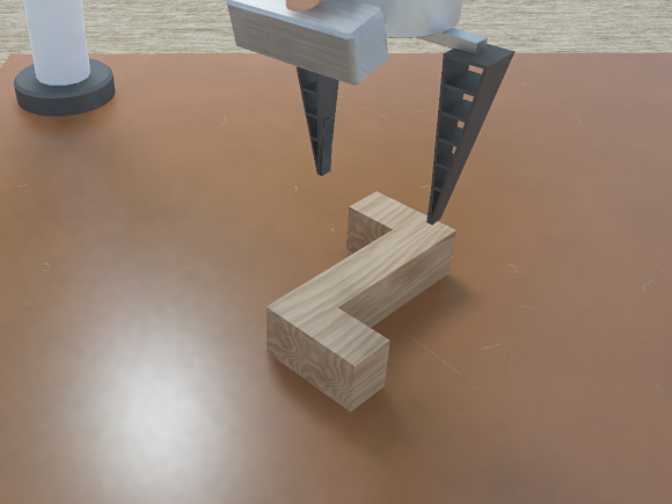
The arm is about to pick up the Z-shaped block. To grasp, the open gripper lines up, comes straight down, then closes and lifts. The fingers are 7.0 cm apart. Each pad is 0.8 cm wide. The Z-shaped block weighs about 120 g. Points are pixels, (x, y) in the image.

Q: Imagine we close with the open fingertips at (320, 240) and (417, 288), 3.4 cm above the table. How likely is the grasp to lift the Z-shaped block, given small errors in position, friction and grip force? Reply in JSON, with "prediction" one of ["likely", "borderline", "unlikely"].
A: {"prediction": "borderline"}
